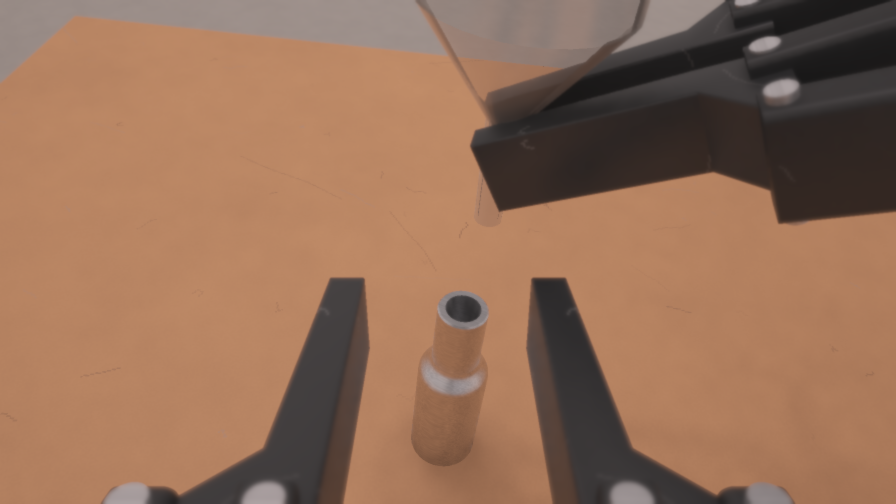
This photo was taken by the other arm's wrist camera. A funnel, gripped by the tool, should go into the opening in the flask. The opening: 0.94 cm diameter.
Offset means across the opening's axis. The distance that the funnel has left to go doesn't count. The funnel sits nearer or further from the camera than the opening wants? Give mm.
Further, 2 mm.

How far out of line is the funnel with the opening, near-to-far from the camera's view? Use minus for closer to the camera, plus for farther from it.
+2 mm

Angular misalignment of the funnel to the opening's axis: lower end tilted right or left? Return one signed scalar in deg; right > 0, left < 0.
0
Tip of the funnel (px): (487, 218)
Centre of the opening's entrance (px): (463, 308)
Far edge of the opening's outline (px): (465, 295)
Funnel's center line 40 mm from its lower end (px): (516, 54)
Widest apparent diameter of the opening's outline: 36 px
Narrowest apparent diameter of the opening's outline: 27 px
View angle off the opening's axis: 43°
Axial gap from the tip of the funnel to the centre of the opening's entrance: 30 mm
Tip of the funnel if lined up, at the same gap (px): (477, 221)
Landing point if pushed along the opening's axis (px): (472, 305)
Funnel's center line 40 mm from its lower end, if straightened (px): (516, 55)
